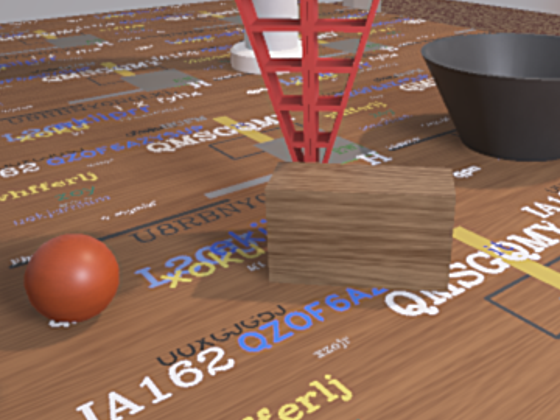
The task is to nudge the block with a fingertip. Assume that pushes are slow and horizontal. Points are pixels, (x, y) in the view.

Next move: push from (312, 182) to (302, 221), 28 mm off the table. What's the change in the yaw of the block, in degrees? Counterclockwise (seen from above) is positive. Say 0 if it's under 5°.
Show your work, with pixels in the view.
In the view, it goes mostly down.
The center of mass is at (360, 224). Projected to the push's height, it's at (360, 218).
The push's line passes left of the center of mass.
Pushing down, left of the center of mass, turns it counterclockwise.
Answer: 35
